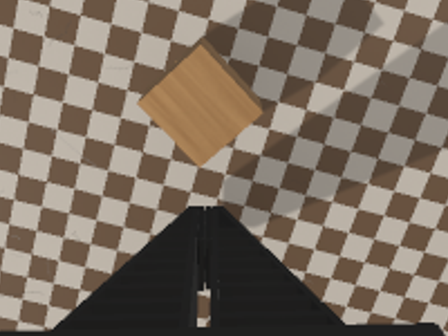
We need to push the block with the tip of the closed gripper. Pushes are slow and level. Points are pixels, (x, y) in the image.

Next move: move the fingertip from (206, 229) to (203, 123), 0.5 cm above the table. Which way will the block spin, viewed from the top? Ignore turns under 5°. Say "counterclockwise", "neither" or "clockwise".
neither
